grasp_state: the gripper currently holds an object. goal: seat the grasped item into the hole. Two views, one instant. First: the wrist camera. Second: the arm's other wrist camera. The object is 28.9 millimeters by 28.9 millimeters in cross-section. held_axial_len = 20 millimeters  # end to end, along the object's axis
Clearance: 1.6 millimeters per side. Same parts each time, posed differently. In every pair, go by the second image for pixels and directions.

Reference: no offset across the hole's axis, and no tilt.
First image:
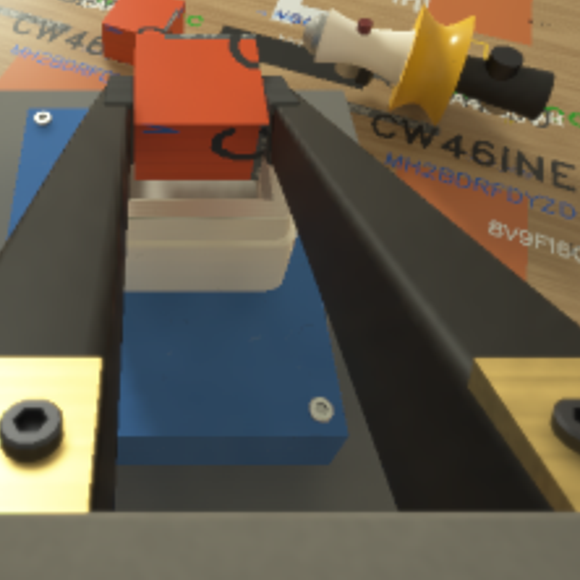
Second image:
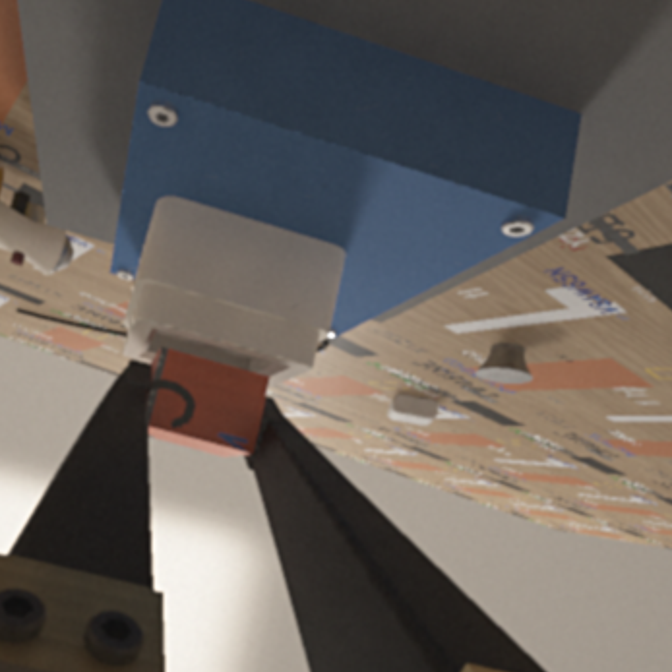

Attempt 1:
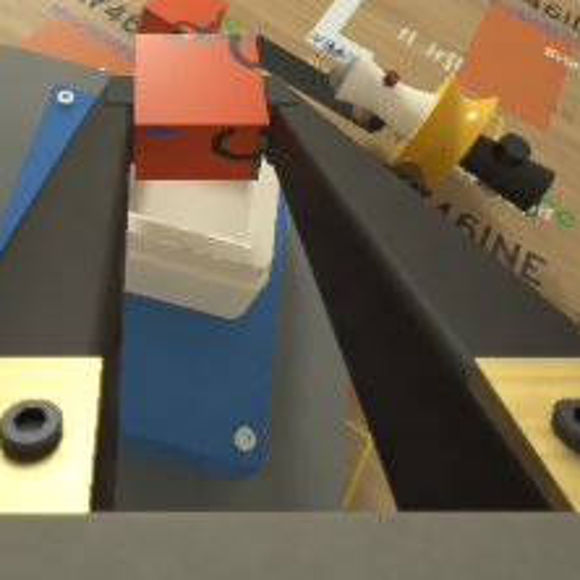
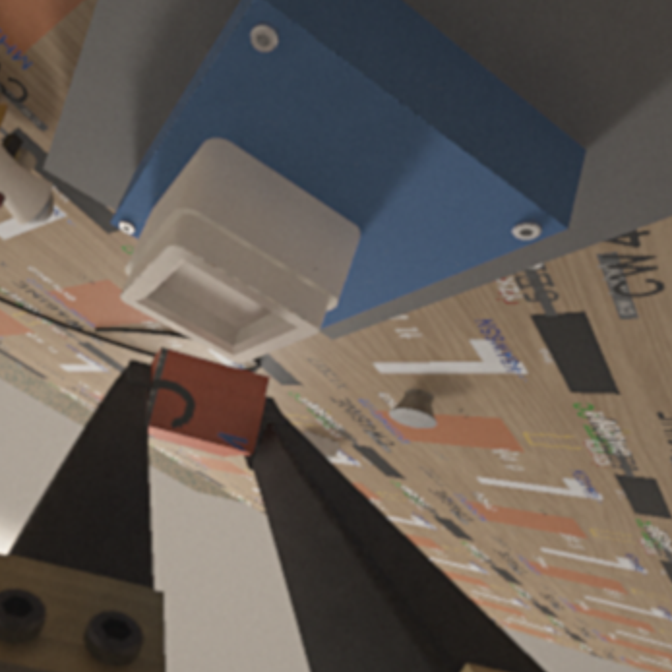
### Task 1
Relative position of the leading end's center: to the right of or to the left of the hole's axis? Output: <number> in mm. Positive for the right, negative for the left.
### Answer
+4
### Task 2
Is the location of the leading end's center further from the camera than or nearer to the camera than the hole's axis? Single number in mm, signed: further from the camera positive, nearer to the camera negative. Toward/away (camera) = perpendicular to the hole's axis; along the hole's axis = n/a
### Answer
+1
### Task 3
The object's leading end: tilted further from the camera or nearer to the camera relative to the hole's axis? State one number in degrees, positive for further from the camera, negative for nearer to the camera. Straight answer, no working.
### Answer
-7
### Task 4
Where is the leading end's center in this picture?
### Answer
[204, 371]
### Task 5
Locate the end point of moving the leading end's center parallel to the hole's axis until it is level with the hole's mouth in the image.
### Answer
[224, 320]

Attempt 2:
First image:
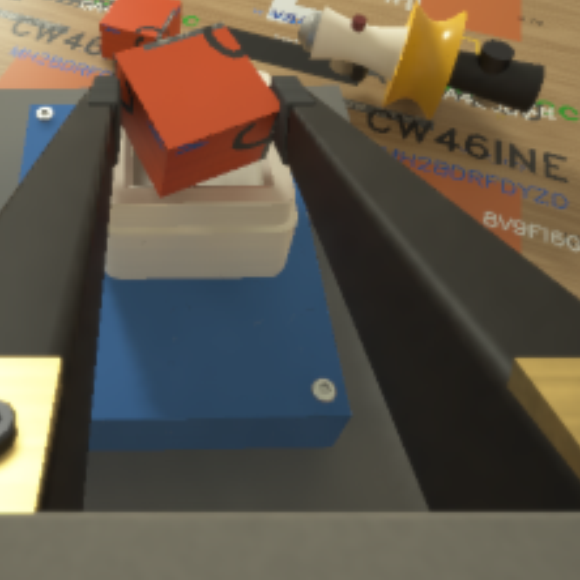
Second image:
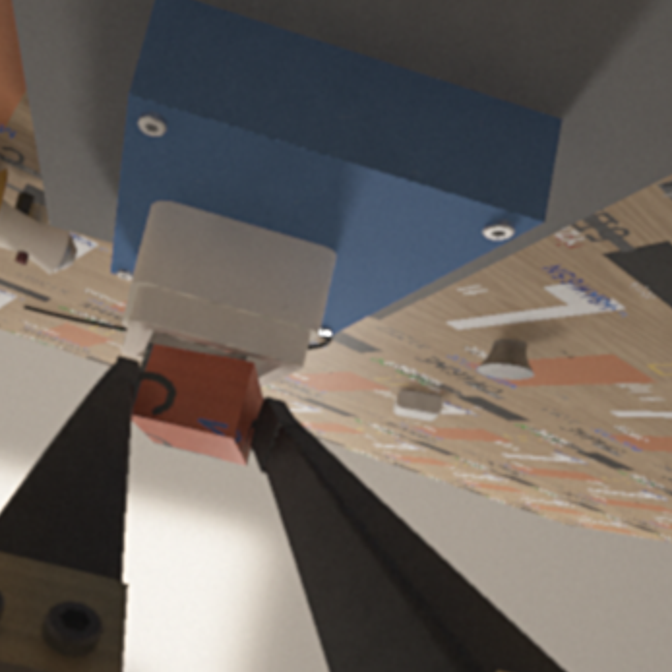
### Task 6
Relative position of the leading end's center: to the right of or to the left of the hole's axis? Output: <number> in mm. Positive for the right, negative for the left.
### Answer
+3
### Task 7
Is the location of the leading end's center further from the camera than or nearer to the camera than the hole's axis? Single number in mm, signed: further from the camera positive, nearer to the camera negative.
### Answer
-3
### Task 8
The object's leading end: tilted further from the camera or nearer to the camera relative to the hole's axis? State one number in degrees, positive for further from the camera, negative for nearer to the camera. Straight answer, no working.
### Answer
+7
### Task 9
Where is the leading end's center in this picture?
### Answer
[209, 372]
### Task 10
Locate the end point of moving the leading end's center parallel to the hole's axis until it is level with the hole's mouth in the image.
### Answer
[212, 360]

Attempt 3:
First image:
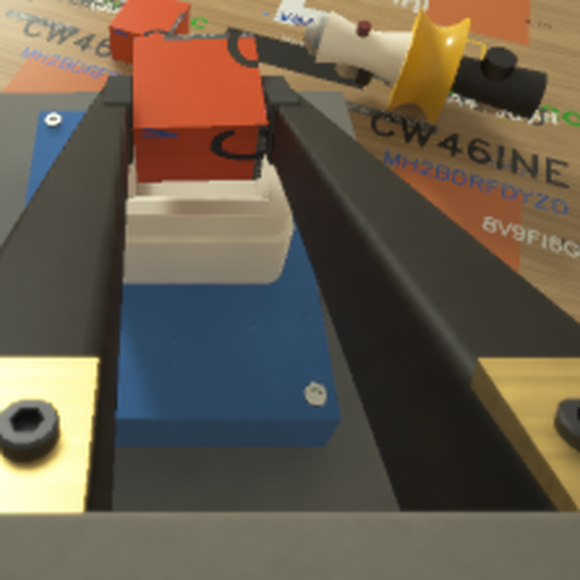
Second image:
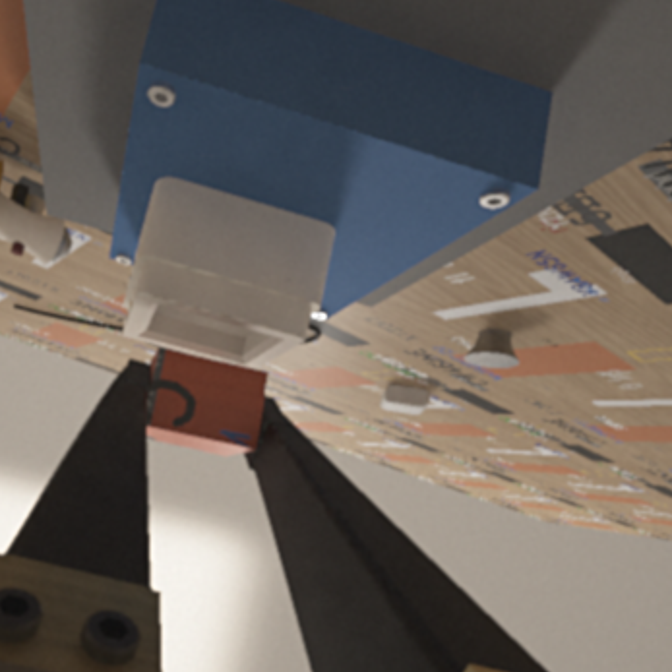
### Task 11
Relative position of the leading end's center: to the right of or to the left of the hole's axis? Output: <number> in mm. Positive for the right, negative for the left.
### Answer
+2
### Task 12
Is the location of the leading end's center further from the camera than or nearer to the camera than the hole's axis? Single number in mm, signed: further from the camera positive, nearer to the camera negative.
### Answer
-6
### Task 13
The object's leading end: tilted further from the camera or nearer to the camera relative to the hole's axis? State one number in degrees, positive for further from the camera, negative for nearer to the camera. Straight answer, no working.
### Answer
+1
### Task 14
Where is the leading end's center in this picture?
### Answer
[202, 370]
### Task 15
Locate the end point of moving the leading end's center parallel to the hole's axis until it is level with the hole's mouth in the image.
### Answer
[210, 333]

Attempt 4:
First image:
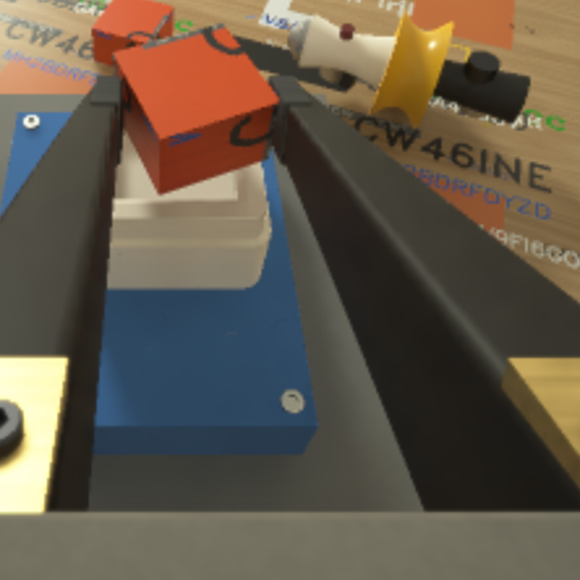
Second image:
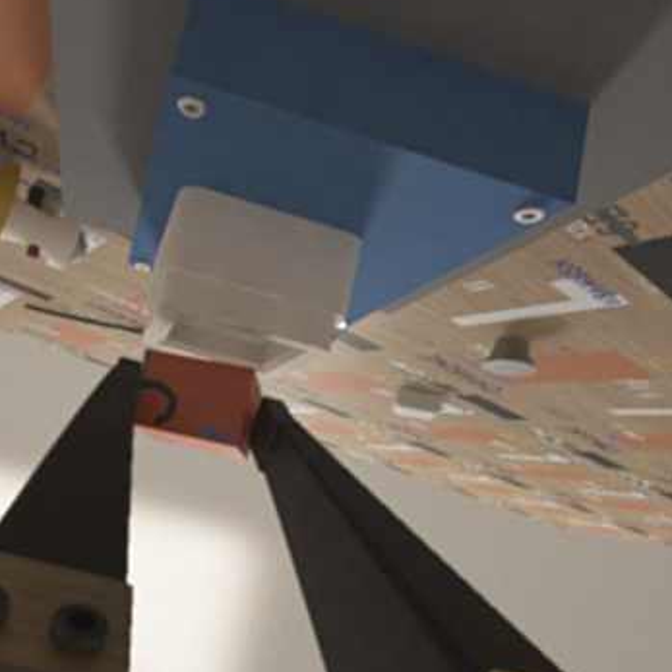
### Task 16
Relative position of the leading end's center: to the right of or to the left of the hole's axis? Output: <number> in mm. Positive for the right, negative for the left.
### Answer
-3
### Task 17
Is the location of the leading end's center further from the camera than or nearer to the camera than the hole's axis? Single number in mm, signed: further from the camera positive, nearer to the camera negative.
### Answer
-5
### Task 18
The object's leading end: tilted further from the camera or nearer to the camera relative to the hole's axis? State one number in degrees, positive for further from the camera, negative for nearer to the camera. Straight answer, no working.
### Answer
0
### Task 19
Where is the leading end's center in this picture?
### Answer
[207, 372]
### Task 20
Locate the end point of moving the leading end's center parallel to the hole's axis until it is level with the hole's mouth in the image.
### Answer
[215, 340]
